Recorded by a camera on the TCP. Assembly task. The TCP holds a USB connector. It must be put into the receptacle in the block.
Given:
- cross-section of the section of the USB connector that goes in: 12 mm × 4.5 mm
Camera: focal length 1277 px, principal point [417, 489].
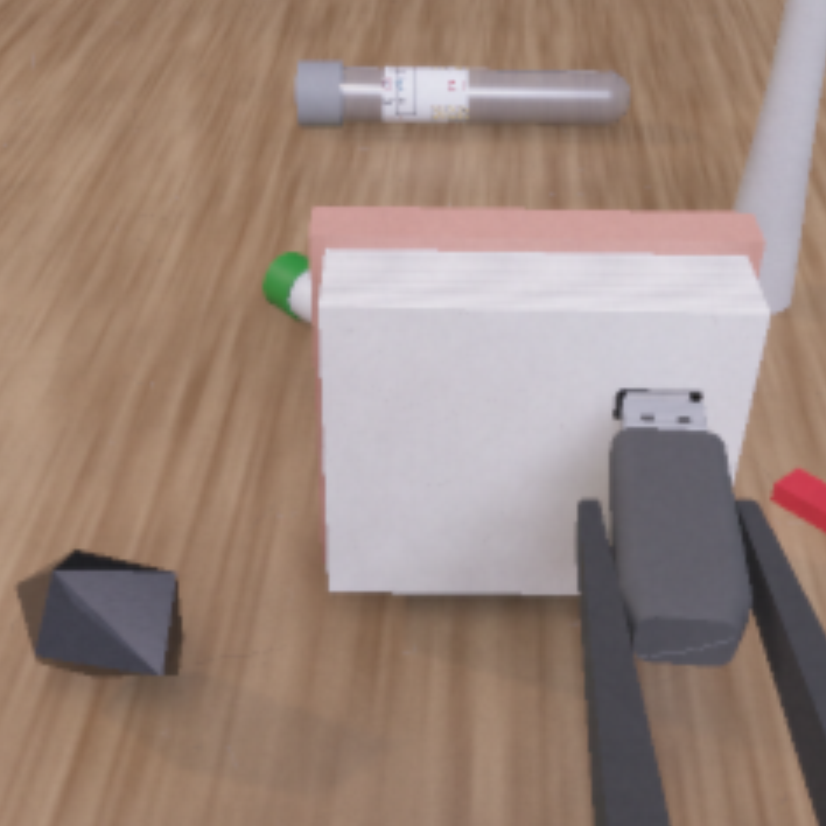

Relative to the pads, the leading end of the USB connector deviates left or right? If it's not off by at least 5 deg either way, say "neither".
right
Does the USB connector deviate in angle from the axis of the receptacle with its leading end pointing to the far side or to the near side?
far side
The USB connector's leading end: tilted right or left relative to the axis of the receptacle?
right
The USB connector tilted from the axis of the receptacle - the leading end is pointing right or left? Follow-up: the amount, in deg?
right, 4 deg
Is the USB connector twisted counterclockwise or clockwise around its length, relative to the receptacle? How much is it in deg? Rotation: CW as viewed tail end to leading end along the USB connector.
counterclockwise, 1 deg
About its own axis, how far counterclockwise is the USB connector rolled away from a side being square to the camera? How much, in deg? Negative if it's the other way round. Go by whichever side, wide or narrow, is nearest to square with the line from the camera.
-11
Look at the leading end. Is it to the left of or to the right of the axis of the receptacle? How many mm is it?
right, 0.4 mm
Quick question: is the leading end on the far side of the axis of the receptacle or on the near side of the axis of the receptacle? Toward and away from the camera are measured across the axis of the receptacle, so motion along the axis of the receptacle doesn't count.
near side
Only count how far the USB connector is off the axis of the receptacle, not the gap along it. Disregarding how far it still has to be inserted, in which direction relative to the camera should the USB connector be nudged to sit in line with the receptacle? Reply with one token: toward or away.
away
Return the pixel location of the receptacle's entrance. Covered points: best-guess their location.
[657, 405]
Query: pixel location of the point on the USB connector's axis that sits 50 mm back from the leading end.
[683, 628]
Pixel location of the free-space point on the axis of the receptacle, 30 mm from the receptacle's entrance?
[689, 533]
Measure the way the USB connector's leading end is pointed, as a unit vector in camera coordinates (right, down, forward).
[0.10, -0.56, 0.82]
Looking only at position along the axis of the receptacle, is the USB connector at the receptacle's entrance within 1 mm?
no
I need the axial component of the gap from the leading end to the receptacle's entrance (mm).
4.1 mm
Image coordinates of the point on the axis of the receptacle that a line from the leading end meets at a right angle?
[661, 421]
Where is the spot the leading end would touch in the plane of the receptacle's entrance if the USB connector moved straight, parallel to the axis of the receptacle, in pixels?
[657, 396]
